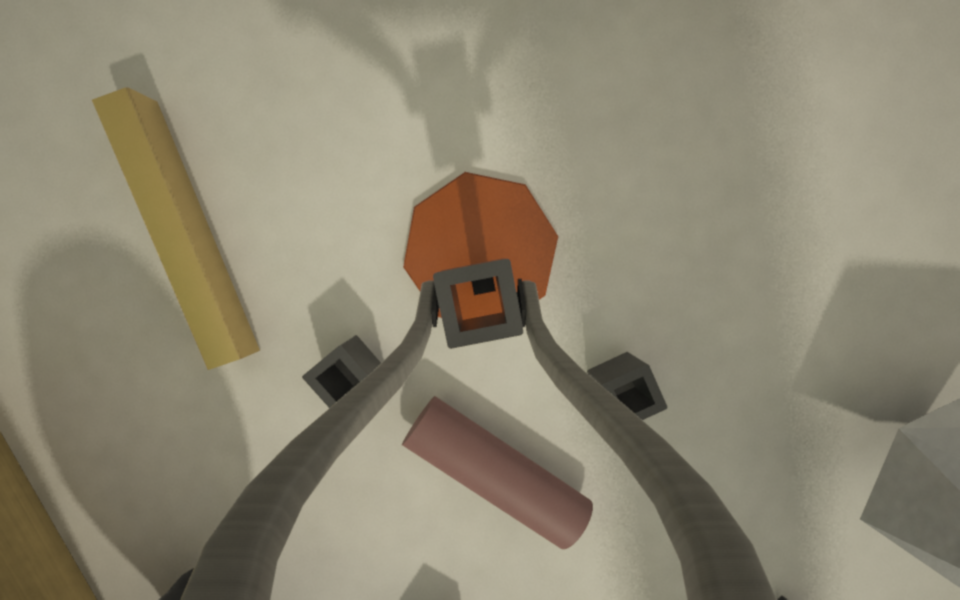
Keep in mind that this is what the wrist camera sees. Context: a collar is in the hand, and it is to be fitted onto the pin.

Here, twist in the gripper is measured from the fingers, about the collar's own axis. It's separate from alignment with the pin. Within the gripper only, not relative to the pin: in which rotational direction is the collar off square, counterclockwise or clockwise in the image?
Counterclockwise
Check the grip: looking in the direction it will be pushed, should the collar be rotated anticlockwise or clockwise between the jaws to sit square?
It should be rotated clockwise between the jaws.
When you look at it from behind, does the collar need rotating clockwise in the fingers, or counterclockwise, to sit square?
clockwise
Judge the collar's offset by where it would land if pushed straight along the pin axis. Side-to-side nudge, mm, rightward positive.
1.3 mm
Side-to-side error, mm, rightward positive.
-1.3 mm
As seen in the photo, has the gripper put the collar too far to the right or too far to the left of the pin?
It has put it too far to the left.
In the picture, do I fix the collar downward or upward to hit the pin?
Fix it upward in the picture.
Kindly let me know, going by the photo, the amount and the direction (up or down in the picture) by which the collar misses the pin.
Down, 4.4 mm
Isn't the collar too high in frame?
No
